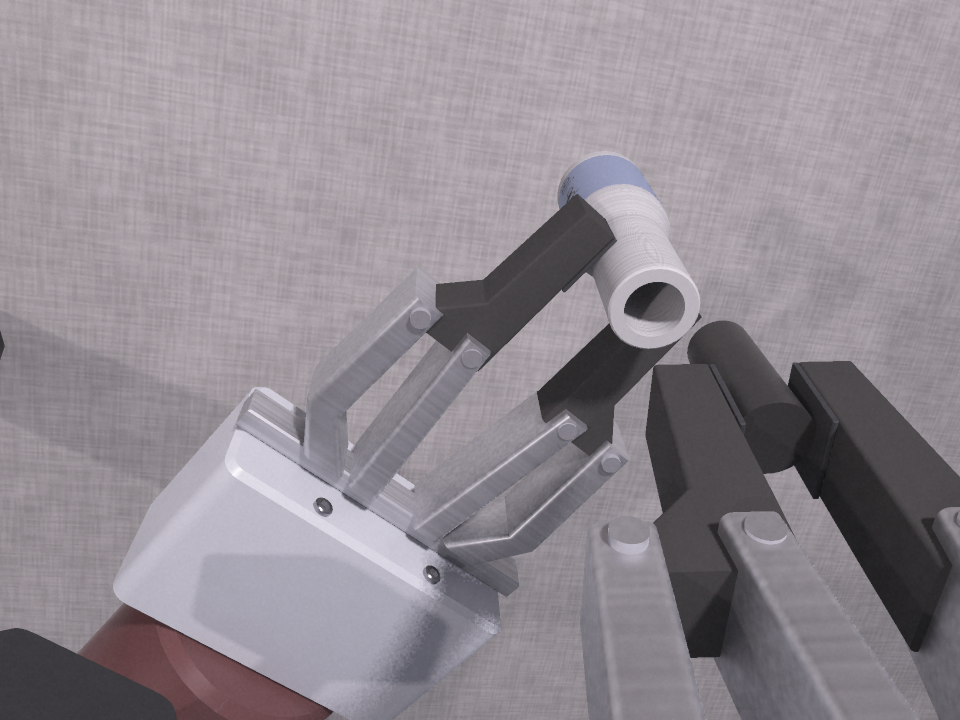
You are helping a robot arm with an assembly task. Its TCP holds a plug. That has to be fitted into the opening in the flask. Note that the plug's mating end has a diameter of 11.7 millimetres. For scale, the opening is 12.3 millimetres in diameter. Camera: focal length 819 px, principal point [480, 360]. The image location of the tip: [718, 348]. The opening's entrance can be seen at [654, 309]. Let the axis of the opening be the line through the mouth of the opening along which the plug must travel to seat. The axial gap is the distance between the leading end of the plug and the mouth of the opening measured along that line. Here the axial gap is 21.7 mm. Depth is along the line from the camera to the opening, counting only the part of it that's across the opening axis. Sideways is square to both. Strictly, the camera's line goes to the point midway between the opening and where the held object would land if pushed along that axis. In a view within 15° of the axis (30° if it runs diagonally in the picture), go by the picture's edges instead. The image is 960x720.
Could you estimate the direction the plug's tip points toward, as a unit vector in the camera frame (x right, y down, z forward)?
[-0.02, -0.47, 0.88]

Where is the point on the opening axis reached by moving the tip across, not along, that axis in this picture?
[679, 364]

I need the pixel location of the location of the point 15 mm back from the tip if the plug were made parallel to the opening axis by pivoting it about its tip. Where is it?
[744, 394]

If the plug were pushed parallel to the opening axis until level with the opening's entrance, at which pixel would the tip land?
[688, 295]

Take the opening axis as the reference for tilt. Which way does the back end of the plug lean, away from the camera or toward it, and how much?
Toward the camera, 1.9 degrees.

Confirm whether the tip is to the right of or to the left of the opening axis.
Right

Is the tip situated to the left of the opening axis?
No

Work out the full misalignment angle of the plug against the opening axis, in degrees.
2.1
